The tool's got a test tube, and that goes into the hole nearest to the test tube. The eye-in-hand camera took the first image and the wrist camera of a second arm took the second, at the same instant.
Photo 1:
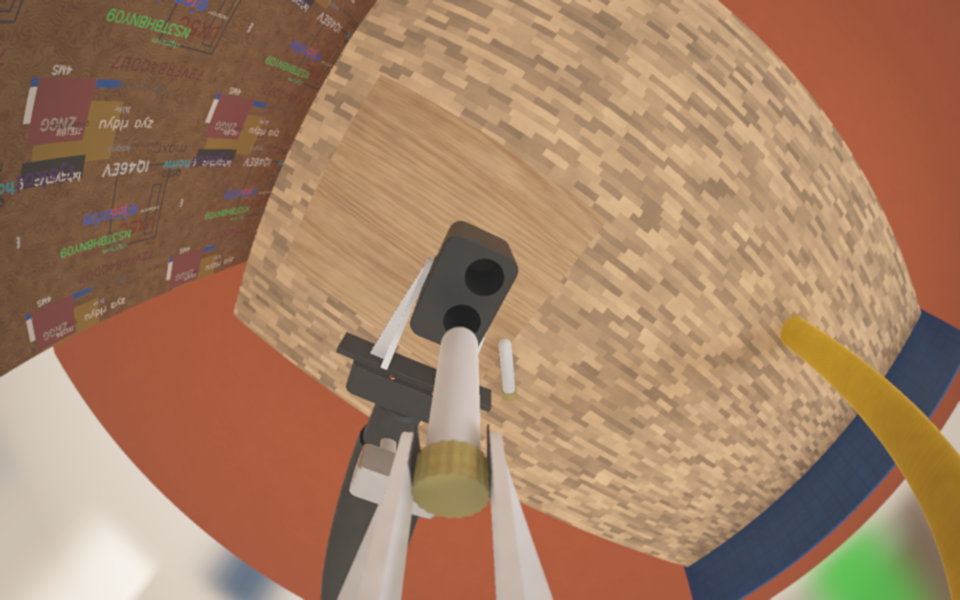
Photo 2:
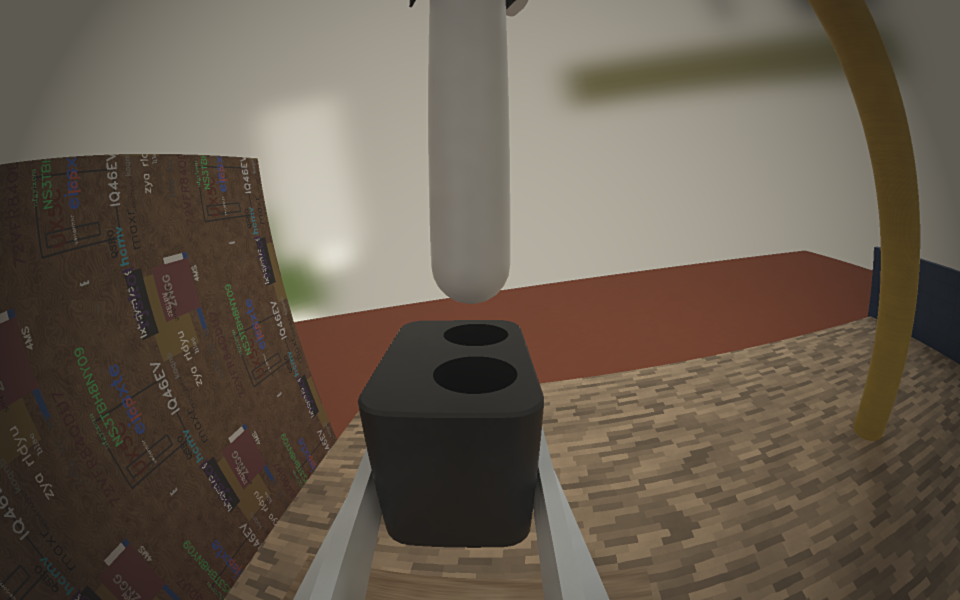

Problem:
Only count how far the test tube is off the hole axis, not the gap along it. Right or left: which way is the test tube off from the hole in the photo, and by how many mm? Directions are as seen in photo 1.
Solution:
Left, 1 mm
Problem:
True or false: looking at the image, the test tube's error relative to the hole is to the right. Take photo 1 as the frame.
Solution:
False
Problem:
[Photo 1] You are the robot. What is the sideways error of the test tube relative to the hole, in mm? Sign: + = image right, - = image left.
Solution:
-1 mm
